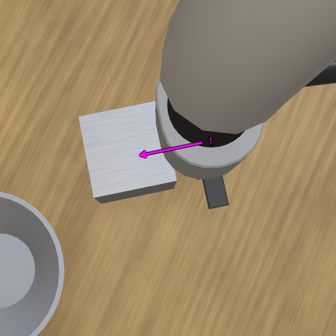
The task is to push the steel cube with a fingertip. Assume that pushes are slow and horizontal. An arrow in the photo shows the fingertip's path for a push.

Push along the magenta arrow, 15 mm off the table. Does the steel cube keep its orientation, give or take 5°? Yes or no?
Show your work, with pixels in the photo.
The push goes from (201, 142) to (140, 155).
In the photo, it goes mostly left.
The center of mass is at (128, 154).
The push's line passes through the center of mass.
Pushing left, through the center of mass, slides it with almost no turn.
Answer: Yes
